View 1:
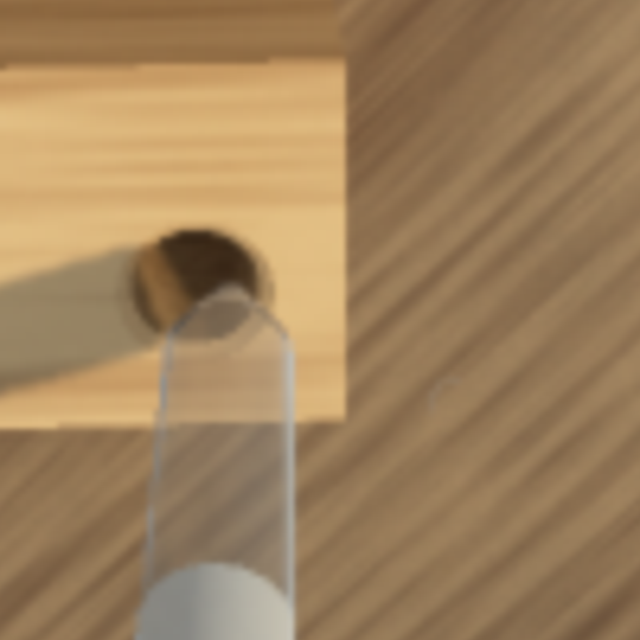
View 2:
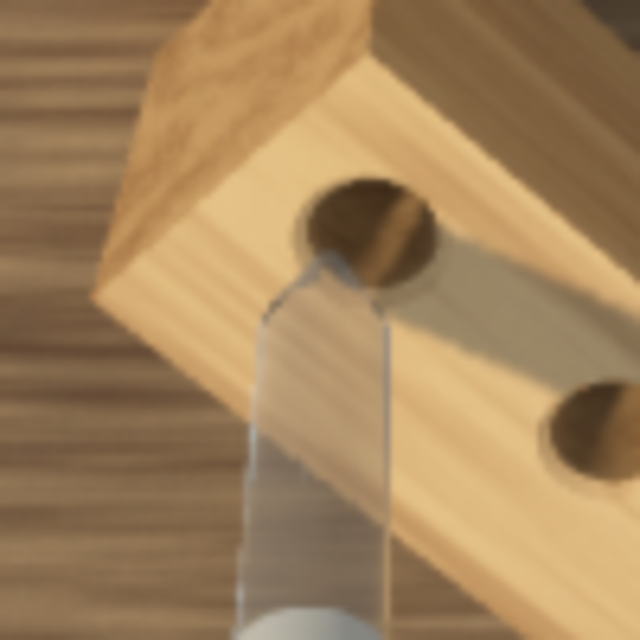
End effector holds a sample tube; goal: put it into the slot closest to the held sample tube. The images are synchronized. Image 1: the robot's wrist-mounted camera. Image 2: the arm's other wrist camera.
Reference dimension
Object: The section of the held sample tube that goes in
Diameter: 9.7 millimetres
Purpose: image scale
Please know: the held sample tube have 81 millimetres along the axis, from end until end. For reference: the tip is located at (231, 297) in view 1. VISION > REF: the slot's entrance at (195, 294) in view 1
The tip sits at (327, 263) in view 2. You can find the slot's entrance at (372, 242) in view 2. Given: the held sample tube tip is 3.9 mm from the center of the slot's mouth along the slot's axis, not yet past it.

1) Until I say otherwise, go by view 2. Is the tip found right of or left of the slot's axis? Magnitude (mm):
3 mm left
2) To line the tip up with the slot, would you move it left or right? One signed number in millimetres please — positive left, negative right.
-3
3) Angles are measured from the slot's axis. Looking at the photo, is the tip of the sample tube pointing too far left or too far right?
It's pointing too far left.
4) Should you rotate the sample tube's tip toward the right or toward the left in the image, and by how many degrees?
Toward the right, 3°
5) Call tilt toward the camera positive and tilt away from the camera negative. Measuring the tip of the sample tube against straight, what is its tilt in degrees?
+2°
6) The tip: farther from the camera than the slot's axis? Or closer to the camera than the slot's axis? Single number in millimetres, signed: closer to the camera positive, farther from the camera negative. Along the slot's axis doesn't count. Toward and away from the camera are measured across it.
0
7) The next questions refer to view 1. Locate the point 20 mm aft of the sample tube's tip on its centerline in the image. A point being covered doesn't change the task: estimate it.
(224, 444)
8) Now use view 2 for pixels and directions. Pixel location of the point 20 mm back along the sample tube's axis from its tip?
(320, 442)
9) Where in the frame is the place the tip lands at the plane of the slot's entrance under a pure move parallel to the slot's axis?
(330, 235)
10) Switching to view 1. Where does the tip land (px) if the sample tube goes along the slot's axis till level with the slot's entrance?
(229, 272)
